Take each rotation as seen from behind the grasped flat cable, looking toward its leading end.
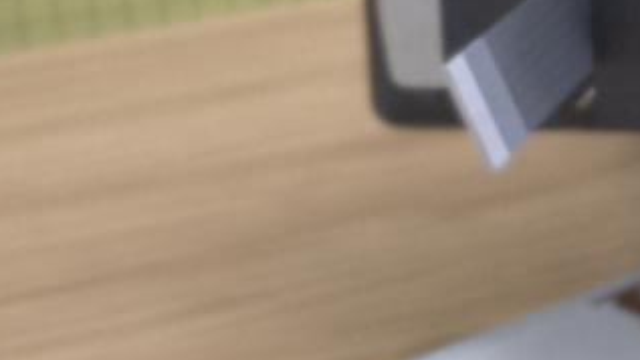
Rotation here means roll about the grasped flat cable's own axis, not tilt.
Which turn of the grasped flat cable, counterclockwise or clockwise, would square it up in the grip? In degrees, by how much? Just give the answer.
counterclockwise, 22.6 degrees

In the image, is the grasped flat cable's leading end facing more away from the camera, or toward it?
toward
